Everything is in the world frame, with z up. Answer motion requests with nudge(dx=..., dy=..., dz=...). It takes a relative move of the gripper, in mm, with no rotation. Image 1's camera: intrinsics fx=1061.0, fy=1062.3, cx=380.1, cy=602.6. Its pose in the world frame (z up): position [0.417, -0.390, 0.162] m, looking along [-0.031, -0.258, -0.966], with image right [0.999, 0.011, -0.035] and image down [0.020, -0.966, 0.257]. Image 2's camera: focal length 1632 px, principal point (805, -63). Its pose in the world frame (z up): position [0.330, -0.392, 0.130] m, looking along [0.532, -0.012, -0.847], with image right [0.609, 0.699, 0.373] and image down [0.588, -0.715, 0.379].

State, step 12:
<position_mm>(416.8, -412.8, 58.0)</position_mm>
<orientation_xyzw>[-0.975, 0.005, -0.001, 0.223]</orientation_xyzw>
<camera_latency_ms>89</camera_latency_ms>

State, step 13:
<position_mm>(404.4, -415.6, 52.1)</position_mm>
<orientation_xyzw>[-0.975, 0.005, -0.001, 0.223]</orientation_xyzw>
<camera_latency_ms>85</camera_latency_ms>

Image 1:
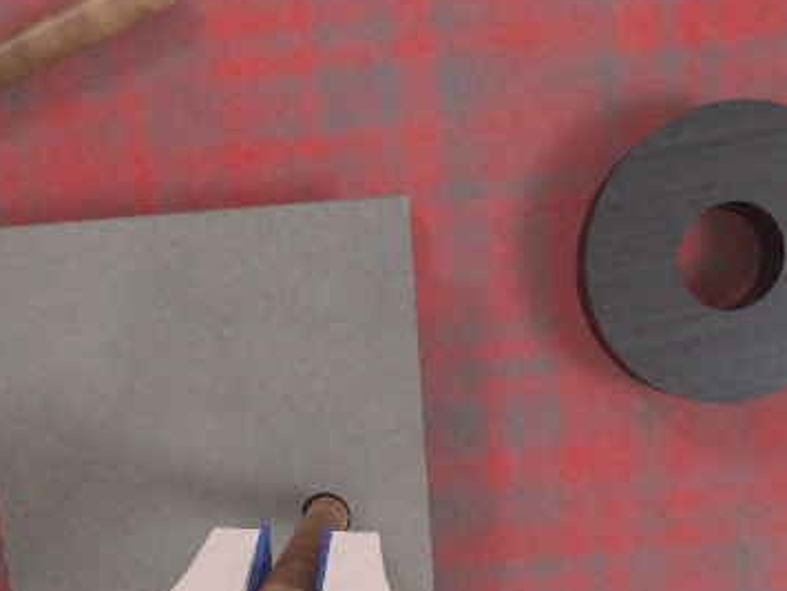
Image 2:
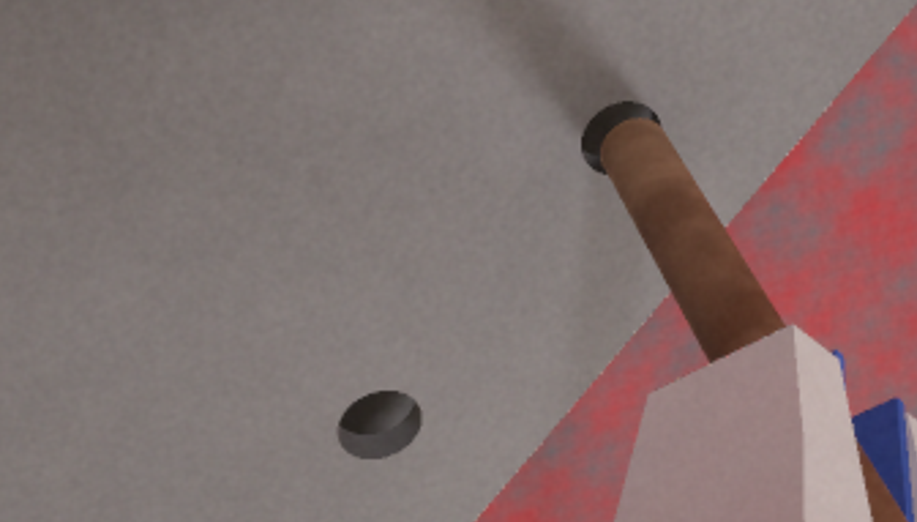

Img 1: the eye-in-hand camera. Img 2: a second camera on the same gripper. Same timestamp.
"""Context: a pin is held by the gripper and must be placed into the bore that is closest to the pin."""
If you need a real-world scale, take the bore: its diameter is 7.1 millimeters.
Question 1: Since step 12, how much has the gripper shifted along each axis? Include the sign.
(-12.4, -2.8, -5.9)

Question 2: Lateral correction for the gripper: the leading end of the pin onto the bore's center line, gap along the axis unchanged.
nudge(dx=-0.4, dy=-0.3, dz=0.0)

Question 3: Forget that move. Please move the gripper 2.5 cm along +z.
nudge(dx=0.0, dy=0.0, dz=25.0)
